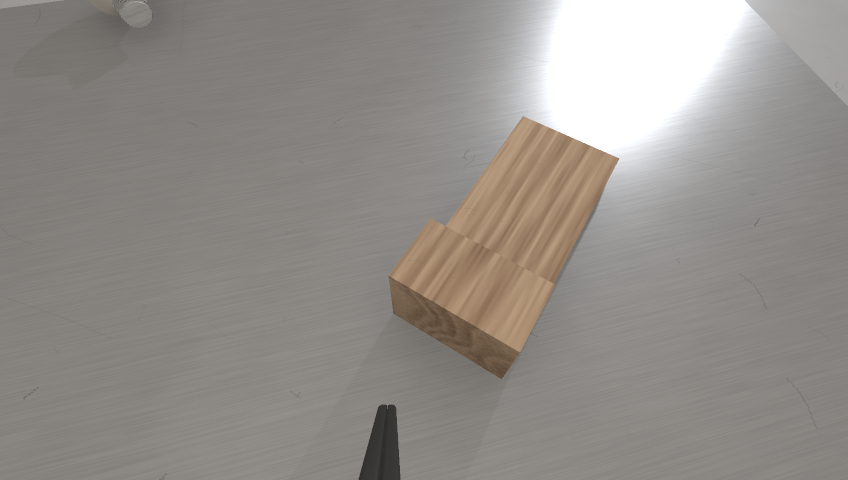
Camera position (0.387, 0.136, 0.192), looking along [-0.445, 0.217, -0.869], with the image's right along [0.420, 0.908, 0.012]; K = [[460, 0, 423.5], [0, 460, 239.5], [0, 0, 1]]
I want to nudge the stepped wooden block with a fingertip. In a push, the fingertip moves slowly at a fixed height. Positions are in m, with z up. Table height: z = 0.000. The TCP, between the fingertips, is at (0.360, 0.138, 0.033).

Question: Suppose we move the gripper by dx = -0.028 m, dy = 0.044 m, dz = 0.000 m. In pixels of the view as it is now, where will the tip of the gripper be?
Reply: (466, 289)

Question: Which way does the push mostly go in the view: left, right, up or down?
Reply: up

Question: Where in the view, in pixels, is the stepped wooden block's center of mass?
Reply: (501, 248)

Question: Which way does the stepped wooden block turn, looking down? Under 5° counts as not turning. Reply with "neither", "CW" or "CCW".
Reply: neither
